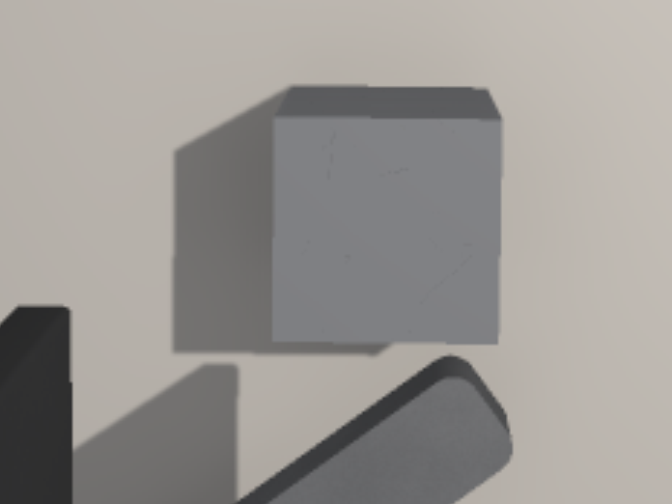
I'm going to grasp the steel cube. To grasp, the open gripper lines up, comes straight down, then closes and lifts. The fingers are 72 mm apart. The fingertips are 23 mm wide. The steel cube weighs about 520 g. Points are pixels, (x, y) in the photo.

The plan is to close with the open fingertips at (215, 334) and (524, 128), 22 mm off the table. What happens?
It's held firmly, and lifts cleanly.
